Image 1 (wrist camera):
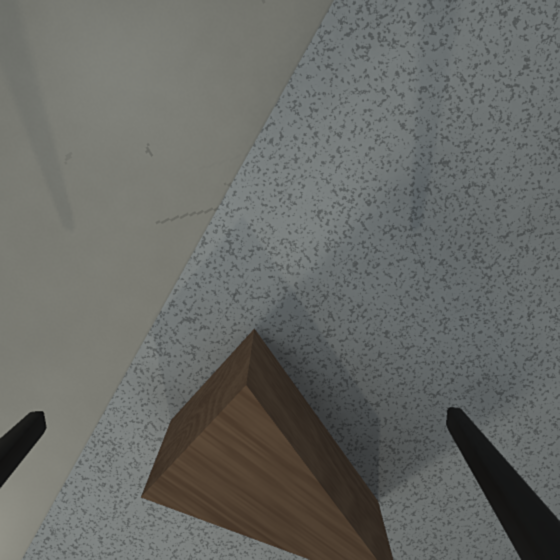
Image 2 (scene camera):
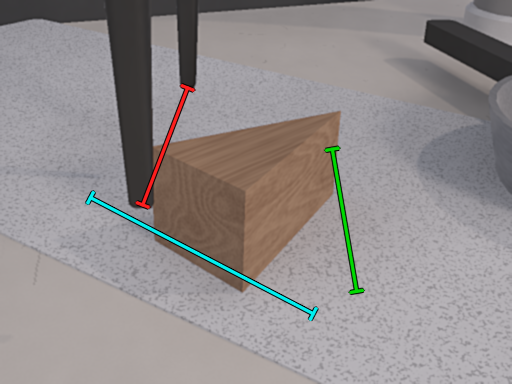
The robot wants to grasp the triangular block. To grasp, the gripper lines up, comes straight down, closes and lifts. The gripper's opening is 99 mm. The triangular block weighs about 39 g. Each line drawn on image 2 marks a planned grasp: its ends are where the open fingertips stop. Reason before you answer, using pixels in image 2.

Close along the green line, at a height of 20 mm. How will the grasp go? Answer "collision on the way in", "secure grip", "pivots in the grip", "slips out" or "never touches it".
Open fingertips: (356, 291) and (332, 149)
Way in: clear.
The fingers overlap it by 18 mm from their tips.
Width at the pads: 13 mm
Once gripped, the pads press on it about 15° from head-on.
Weight: about 39 g
Center of mass: (249, 193), 47 mm horizontally from the middle of where it's gripped
The pads can hold that.
Answer: secure grip
